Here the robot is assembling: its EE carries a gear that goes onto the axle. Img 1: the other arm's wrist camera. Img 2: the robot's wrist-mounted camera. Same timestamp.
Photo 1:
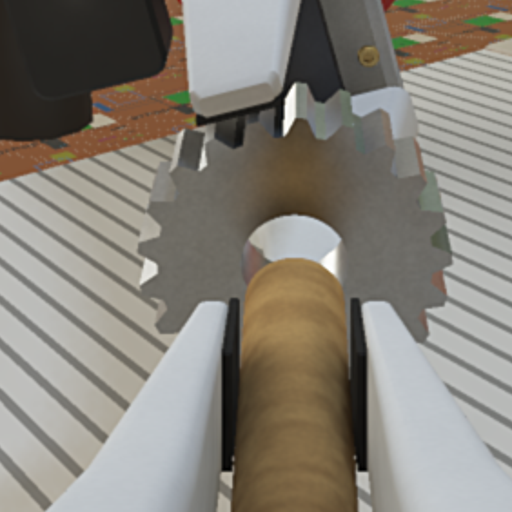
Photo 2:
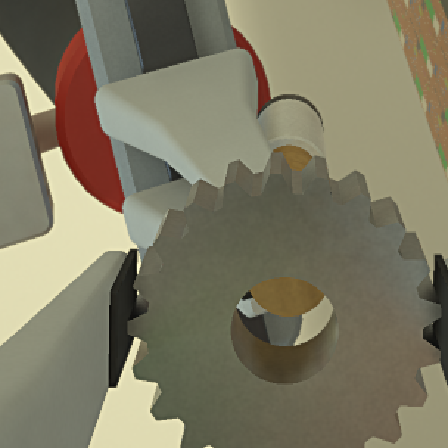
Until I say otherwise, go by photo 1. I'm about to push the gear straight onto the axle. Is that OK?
Yes. It's lined up and straight, so slide it straight on.
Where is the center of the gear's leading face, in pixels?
(294, 264)
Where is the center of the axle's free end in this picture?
(294, 302)
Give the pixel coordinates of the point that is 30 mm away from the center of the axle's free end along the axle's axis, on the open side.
(294, 194)
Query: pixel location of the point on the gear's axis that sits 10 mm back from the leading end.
(294, 228)
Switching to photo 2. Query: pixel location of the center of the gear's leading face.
(284, 297)
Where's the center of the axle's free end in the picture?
(288, 275)
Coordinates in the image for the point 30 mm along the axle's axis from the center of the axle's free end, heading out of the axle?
(288, 358)
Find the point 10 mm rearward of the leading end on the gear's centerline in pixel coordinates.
(284, 324)
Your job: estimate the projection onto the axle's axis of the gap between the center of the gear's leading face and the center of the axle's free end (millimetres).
9
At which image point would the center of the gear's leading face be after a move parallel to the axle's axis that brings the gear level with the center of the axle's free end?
(285, 276)
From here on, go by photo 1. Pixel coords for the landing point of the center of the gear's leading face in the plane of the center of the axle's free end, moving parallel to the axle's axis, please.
(294, 298)
